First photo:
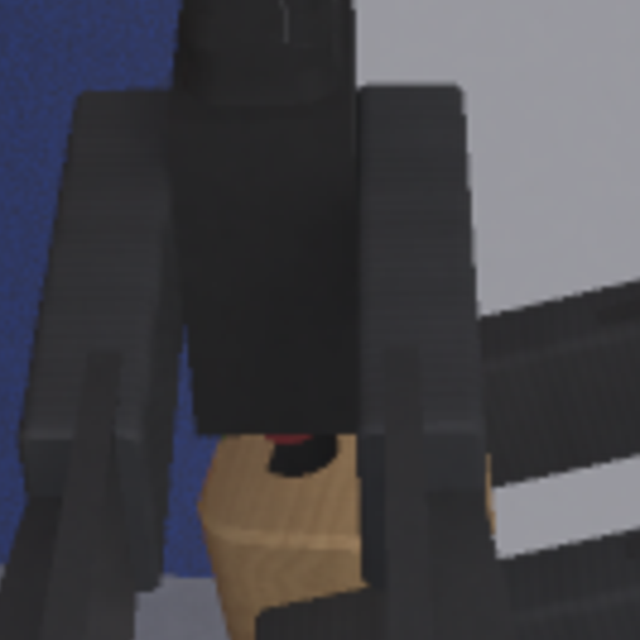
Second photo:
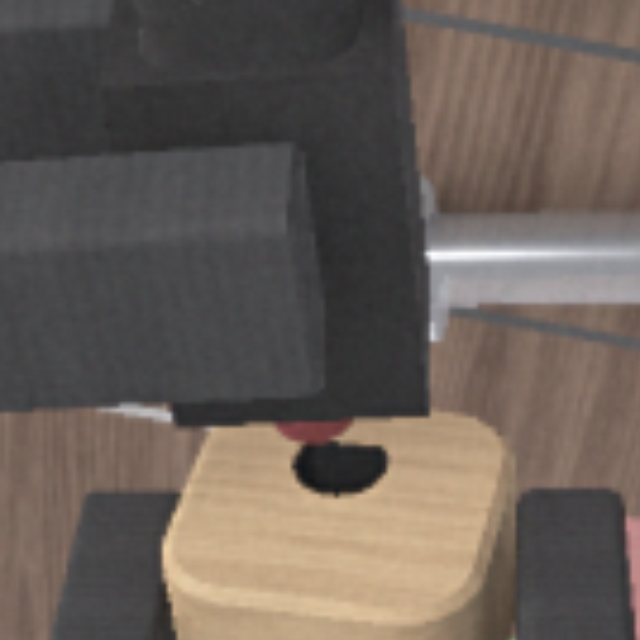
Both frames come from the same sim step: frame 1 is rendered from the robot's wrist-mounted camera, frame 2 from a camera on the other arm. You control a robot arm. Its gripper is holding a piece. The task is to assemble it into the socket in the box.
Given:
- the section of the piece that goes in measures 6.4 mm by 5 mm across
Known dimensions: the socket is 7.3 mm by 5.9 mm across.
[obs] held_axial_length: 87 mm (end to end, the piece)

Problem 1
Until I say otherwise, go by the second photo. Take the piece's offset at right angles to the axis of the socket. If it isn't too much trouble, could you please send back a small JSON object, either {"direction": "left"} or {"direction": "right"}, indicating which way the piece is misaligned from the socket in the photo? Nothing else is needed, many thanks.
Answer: {"direction": "left"}

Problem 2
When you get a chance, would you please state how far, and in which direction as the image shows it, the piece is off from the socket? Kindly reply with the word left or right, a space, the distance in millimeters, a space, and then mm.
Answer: left 1.5 mm

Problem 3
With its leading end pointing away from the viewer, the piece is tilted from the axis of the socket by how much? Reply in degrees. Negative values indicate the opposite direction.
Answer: 5

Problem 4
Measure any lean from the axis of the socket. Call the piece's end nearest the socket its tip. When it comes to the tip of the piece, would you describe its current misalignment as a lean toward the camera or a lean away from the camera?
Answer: Away

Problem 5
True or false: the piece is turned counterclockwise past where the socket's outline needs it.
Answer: True

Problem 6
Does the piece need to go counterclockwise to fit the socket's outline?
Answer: No
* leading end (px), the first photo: (286, 420)
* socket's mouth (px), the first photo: (298, 449)
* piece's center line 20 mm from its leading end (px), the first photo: (274, 236)
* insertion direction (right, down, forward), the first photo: [0.11, 0.81, 0.57]
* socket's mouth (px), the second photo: (340, 463)
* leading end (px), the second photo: (314, 413)
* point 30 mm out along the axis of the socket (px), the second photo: (307, 136)
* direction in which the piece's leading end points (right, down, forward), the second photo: [0.06, 0.61, 0.79]
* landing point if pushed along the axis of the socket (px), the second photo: (320, 461)
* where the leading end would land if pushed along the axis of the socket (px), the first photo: (294, 461)
